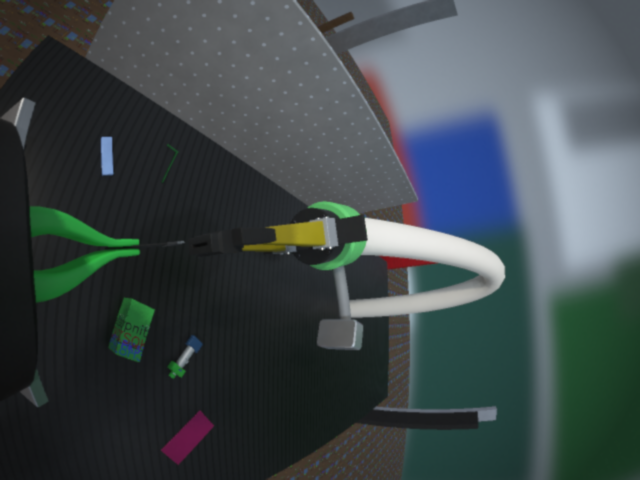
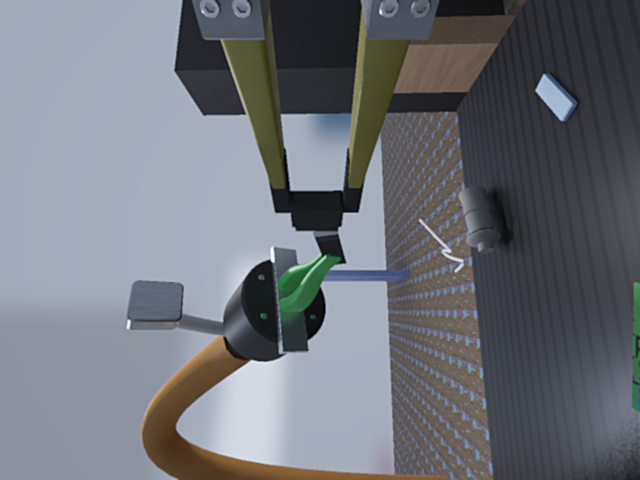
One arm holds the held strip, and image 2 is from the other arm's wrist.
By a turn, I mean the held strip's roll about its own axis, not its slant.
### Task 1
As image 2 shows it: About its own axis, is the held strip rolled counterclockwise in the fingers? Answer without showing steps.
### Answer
no
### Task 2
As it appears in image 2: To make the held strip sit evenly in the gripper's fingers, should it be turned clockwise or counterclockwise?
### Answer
counterclockwise
